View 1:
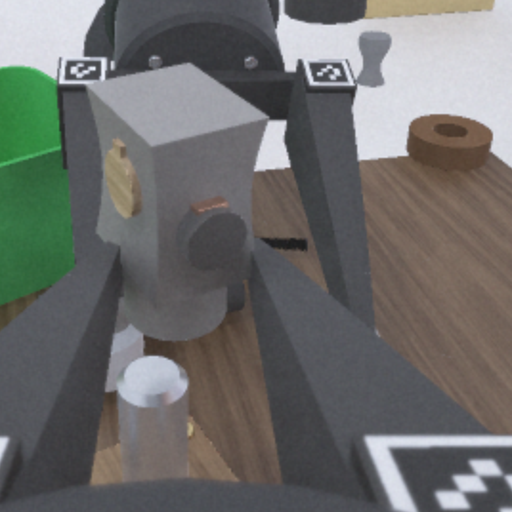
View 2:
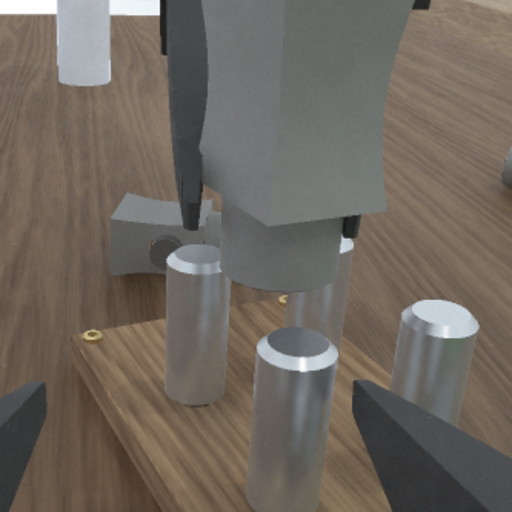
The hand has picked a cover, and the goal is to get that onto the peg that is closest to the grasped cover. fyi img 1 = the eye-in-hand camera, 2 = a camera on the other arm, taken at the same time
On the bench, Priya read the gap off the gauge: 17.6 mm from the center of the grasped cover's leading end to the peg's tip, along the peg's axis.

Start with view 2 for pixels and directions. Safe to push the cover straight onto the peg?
No. Shift the cover 5.4 mm right and 3.4 mm to the far side. Then slide it straight on.
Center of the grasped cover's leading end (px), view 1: (175, 307)
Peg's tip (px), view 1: (152, 374)
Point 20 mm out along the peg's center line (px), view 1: (149, 307)
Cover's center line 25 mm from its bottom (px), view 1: (174, 215)
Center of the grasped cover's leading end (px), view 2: (277, 269)
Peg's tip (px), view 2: (298, 341)
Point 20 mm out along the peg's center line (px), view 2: (307, 253)
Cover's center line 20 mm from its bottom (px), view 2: (286, 169)
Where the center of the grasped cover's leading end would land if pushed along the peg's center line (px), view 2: (271, 346)
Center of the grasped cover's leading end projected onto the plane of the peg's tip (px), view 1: (176, 366)
